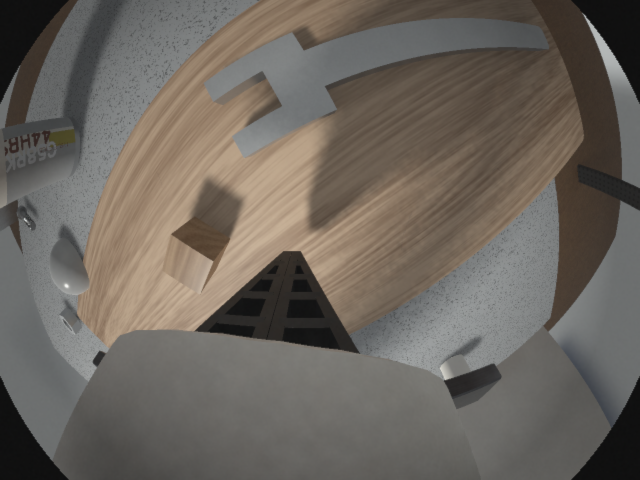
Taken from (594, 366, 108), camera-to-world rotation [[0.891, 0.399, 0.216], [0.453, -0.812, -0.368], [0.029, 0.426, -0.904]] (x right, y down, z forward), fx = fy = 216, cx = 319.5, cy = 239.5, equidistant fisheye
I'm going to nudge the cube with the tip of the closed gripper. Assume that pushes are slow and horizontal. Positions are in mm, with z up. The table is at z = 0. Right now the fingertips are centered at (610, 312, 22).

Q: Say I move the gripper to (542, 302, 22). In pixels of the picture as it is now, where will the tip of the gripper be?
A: (167, 228)

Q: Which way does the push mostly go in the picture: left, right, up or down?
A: left

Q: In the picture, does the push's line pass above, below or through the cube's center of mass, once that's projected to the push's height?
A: Above it

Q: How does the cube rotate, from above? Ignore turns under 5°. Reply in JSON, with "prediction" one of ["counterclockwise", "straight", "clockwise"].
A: {"prediction": "counterclockwise"}

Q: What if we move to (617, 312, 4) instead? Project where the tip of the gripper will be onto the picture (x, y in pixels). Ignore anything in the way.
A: (307, 255)

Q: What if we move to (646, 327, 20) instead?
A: (373, 268)

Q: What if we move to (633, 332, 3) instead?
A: (350, 236)

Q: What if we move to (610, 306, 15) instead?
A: (289, 268)

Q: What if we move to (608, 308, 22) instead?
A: (287, 271)

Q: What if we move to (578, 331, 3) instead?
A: (255, 194)

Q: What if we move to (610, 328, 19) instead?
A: (308, 236)
